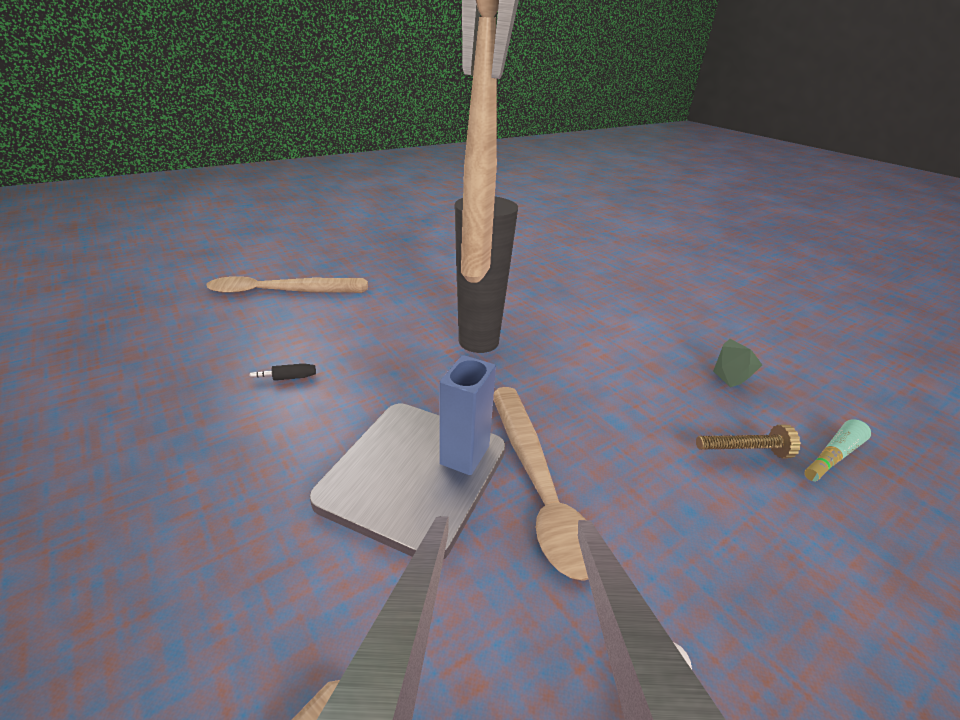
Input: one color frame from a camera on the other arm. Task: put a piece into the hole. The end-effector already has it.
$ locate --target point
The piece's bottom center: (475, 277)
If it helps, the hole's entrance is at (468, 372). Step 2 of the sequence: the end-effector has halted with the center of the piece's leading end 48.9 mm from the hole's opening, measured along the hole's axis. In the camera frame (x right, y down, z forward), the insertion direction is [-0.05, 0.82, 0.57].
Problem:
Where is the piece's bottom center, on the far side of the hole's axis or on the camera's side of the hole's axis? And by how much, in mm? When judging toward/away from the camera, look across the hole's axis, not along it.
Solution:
2.3 mm to the far side

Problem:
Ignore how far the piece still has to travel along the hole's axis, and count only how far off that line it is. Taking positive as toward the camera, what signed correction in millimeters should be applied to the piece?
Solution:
+2.3 mm

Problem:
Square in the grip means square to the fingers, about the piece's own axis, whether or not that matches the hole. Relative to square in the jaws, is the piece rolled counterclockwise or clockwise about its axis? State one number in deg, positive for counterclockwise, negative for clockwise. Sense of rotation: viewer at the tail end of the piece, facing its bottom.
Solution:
-12

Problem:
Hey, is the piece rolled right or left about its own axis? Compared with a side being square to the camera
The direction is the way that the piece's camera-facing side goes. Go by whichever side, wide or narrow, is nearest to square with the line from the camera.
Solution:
Left

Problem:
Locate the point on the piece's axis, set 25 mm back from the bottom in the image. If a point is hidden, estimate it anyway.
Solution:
(477, 220)

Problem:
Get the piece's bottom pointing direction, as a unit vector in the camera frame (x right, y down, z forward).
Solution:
[-0.05, 0.82, 0.57]

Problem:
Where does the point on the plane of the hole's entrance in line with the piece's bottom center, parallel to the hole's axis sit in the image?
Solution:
(470, 370)
